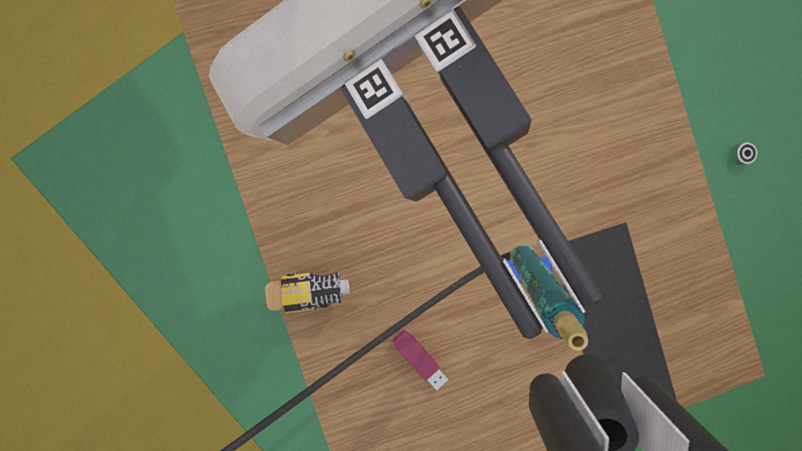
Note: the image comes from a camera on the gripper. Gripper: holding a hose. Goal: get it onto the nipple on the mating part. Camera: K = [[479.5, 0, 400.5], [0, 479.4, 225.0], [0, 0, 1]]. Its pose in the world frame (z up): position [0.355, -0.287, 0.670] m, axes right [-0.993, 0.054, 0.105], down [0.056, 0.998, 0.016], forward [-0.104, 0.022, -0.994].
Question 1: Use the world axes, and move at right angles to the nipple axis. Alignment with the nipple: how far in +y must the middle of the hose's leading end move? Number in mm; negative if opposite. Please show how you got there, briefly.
Move right ≈ 2.3 mm, along [-0.98, 0.07, 0.21]
Move down in the image ≈ -1.4 mm, along [0.04, 0.99, -0.14]
y: 2.3 × 0.07 + -1.4 × 0.99 = -1.2 mm
Answer: -1.2
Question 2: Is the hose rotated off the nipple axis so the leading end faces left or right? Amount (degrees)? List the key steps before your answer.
Leading end at (588, 375)
20 mm back along its center line: (601, 415)
If it were straight, that would be at (611, 414)
The difference has a component of 9.8 px left
At about 4.24 px/mm, that's 9.8 / 4.24 = 2.3 mm
Its tail end leans asin(2.3 / 20) = 7° that way, so its leading end points right
Answer: 7 degrees right
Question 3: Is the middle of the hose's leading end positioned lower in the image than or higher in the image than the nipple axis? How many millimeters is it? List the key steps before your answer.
Leading end at (588, 375), nipple at (578, 341)
Gap along the axis ≈ 21.2 mm
Pushed straight on, it lands at (570, 345)
Its miss has a component of 4.2 px down in the image
Scale that way ≈ 2.89 px/mm
Offset = 4.2 / 2.89 = 1.5 mm
Answer: 1.5 mm lower
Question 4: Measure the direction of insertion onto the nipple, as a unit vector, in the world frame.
[-0.21, -0.13, -0.97]
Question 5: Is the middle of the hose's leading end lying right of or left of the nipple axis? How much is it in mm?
2.3 mm left
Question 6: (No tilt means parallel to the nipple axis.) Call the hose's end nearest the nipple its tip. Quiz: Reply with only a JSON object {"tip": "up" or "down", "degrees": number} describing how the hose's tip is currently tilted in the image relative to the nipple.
{"tip": "up", "degrees": 2}
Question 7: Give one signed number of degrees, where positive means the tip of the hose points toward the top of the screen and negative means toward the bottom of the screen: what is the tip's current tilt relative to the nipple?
2
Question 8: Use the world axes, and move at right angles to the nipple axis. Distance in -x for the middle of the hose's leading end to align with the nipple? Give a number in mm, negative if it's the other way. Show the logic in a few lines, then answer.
Move right ≈ 2.3 mm, along [-0.98, 0.07, 0.21]
Move down in the image ≈ -1.4 mm, along [0.04, 0.99, -0.14]
x: 2.3 × -0.98 + -1.4 × 0.04 = -2.3 mm
Answer: 2.3
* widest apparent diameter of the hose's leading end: 50 px
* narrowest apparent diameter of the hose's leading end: 43 px
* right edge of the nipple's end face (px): (587, 342)
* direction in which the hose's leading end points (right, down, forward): [0.22, -0.19, 0.96]
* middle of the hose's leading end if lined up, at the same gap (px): (597, 371)
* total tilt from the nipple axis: 7 degrees
